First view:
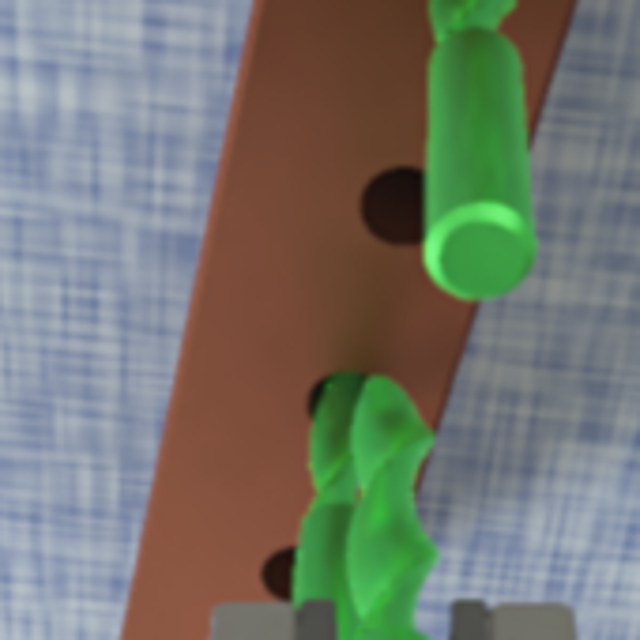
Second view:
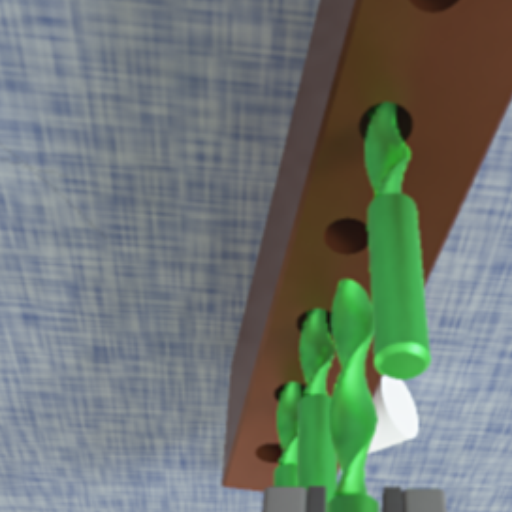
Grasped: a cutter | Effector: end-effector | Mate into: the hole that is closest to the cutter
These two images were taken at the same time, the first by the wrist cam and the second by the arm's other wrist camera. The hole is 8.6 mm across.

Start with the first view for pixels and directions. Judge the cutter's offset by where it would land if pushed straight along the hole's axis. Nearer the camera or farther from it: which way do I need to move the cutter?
Nearer the camera.
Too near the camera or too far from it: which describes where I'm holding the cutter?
Too far from it.
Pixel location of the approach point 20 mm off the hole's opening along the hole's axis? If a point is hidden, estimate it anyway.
[400, 319]
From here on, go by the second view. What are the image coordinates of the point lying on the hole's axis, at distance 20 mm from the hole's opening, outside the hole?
[349, 319]
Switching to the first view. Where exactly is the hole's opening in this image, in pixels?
[404, 207]
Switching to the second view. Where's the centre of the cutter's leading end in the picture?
[354, 291]
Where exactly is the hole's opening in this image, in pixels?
[347, 236]
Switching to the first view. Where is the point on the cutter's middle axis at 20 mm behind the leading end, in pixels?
[393, 532]
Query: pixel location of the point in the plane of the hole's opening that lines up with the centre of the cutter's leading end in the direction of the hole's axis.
[398, 279]
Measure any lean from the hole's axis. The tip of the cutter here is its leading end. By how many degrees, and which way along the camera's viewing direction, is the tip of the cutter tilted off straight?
6° away from the camera
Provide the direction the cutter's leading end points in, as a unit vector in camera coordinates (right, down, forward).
[0.00, -0.52, 0.86]
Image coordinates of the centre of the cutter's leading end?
[393, 406]
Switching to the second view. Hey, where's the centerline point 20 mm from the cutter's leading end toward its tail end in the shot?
[353, 400]
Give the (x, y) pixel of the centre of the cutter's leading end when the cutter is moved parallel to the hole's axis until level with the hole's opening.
[351, 201]
